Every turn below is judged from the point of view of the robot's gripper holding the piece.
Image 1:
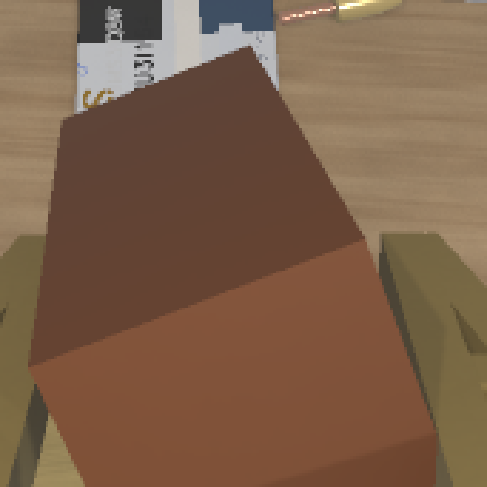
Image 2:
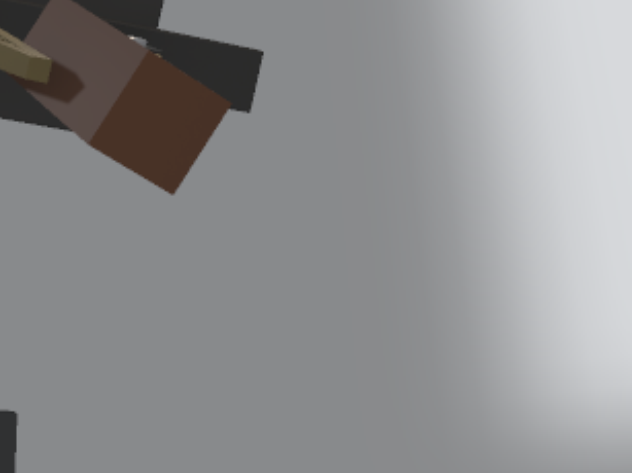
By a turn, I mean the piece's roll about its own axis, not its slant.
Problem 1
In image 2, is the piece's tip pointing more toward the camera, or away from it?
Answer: Toward

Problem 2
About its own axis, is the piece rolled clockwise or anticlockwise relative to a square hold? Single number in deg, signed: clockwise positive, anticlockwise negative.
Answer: -20

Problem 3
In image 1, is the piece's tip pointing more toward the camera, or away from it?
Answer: Away

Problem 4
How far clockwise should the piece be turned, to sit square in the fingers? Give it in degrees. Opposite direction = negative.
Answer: 20
